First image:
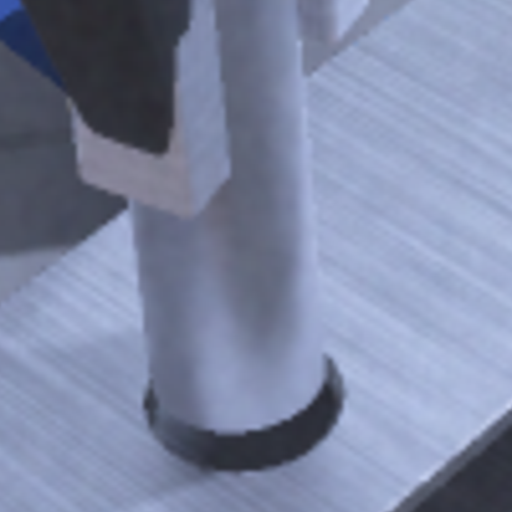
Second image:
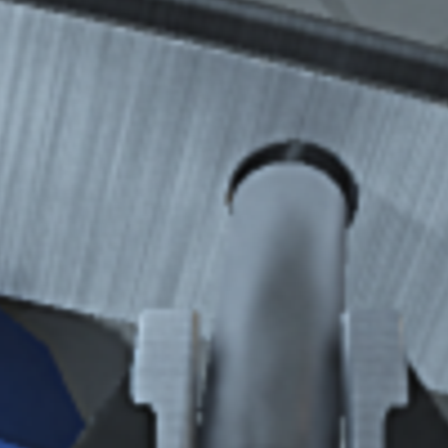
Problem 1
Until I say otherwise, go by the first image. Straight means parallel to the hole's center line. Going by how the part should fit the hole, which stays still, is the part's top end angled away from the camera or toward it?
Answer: The top end is angled 4 degrees away from the camera.
